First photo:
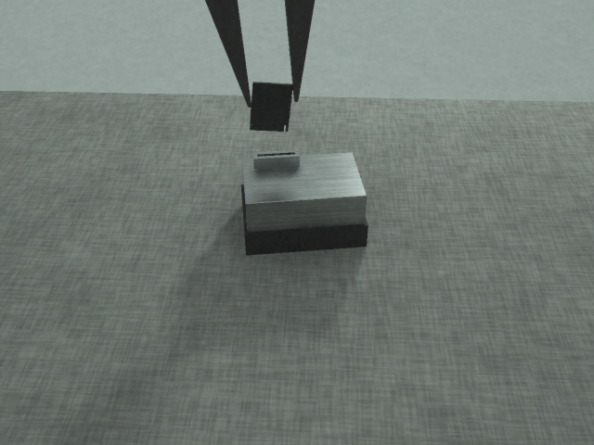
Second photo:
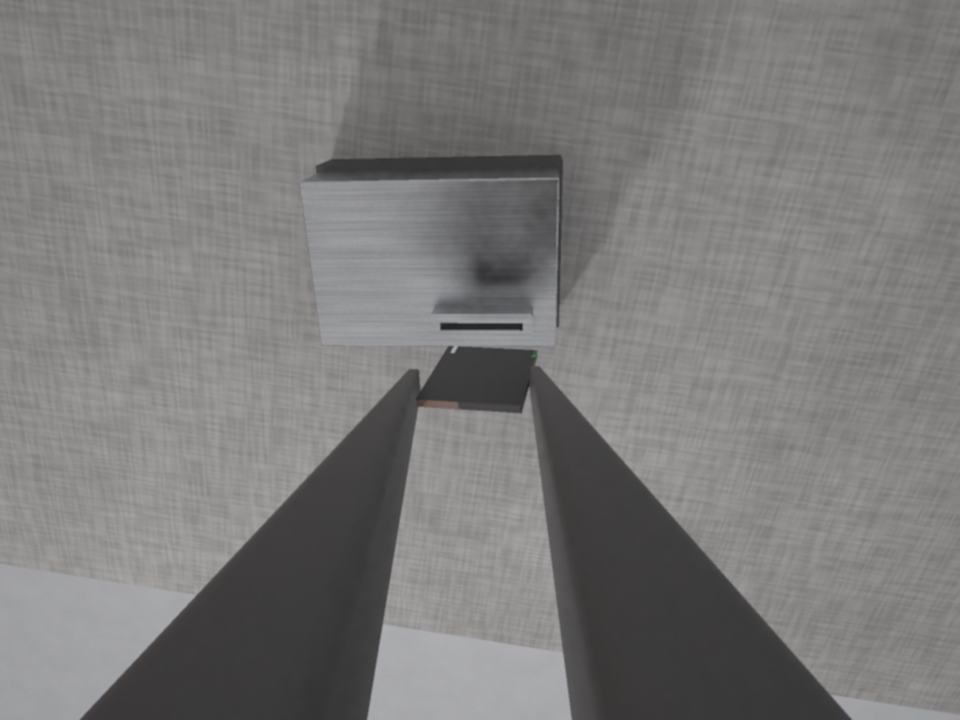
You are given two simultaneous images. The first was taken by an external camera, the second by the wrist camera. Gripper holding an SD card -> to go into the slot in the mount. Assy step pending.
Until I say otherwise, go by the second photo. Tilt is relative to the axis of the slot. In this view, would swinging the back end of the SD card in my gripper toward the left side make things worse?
Yes
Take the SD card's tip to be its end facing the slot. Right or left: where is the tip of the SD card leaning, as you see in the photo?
right
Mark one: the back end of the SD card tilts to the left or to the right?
left
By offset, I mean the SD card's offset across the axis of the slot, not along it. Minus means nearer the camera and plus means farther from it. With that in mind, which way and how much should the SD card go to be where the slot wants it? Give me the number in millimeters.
+1 mm
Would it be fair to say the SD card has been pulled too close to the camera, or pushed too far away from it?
pulled
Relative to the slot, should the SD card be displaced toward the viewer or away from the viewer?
Away from the viewer
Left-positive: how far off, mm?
-4 mm
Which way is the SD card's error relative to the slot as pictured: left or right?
Right
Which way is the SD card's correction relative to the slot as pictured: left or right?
Left
